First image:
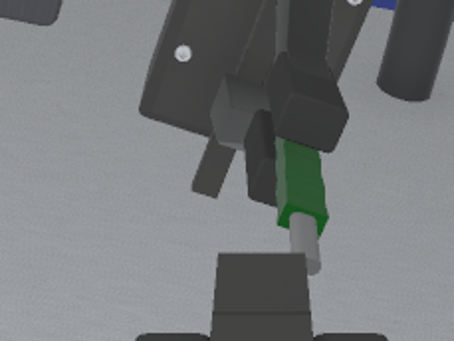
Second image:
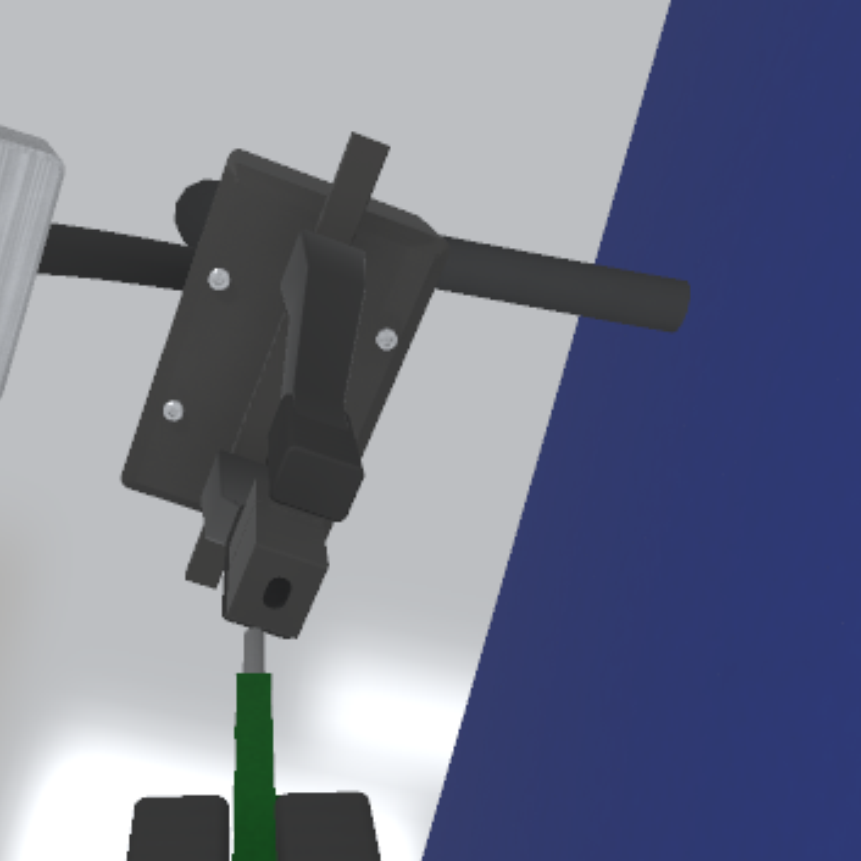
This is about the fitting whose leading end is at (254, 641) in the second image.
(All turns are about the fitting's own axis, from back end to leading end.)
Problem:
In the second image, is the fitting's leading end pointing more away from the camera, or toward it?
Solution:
Away
